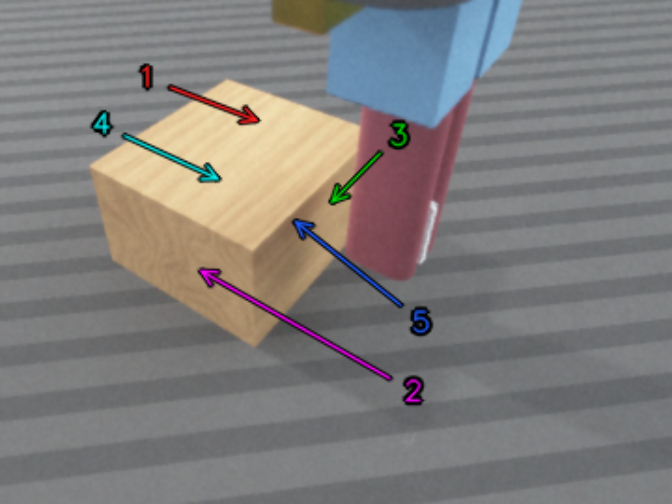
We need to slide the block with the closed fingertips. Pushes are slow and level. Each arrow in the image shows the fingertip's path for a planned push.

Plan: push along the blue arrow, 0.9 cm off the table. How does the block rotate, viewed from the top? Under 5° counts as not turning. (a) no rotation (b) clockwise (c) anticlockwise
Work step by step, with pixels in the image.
The push goes from (400, 305) to (296, 222).
In the image, it goes mostly left.
The center of mass is at (239, 198). Projected to the push's height, it's at (240, 222).
The push's line passes above the center of mass.
Pushing left, above the center of mass, turns it counterclockwise.
Answer: c
